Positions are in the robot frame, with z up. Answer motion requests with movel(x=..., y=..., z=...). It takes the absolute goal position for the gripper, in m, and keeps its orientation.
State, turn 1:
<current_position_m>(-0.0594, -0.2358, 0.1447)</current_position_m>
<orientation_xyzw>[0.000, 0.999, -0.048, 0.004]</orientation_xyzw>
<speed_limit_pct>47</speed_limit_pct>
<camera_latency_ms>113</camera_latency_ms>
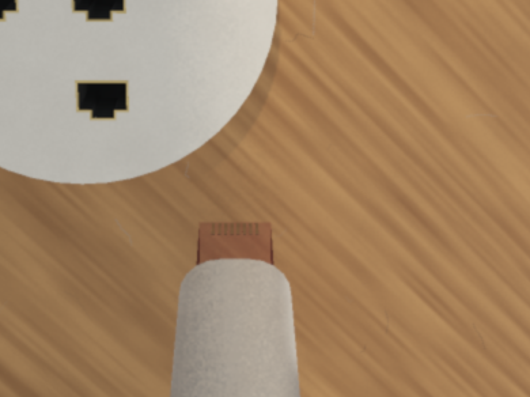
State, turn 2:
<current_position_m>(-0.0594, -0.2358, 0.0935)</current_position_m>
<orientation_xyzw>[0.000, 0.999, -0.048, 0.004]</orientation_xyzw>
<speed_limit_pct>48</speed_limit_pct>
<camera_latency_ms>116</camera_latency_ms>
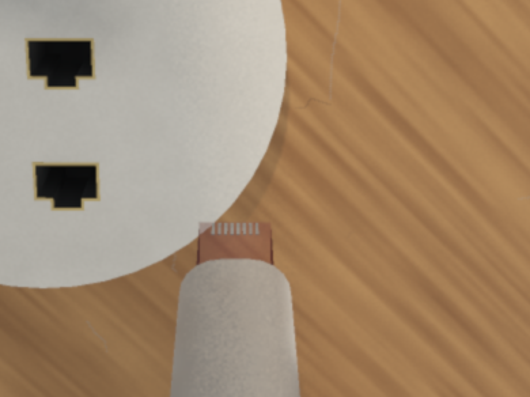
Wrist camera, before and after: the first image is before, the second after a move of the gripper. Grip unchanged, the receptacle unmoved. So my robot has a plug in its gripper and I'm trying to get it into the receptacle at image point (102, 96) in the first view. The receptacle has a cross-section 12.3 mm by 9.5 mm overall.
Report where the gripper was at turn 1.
(-0.0594, -0.2358, 0.1447)
